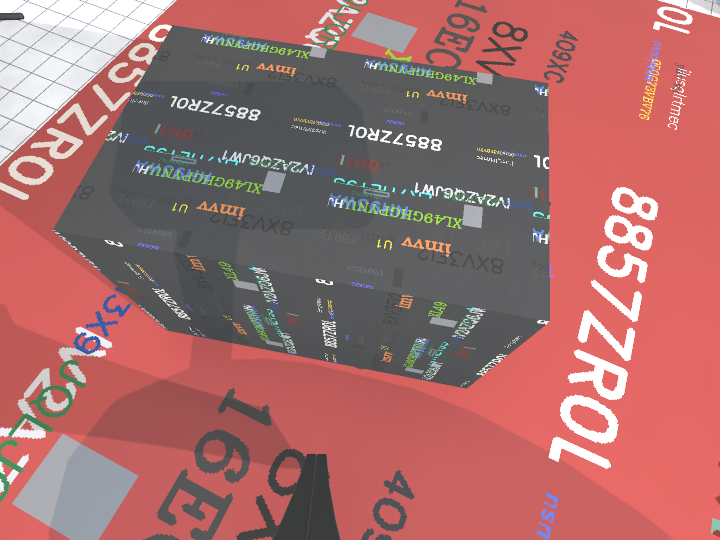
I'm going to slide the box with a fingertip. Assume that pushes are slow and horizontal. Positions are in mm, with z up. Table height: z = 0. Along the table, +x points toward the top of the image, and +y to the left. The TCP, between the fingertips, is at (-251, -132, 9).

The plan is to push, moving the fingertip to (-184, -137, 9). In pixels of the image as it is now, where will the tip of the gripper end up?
(334, 293)

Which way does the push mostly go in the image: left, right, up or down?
up

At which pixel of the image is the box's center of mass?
(332, 223)

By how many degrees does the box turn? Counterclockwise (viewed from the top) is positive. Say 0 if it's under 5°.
0
